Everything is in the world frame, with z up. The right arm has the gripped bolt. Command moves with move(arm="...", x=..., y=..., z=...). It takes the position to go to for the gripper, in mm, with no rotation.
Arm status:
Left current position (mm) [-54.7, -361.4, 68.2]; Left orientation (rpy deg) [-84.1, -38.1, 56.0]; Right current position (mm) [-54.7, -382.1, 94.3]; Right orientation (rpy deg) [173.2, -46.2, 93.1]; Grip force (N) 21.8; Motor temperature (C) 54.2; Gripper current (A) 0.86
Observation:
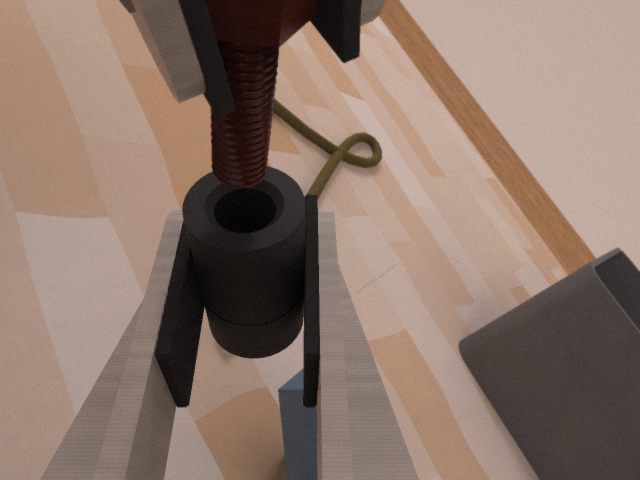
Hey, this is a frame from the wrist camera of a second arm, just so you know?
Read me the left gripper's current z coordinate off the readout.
68.2
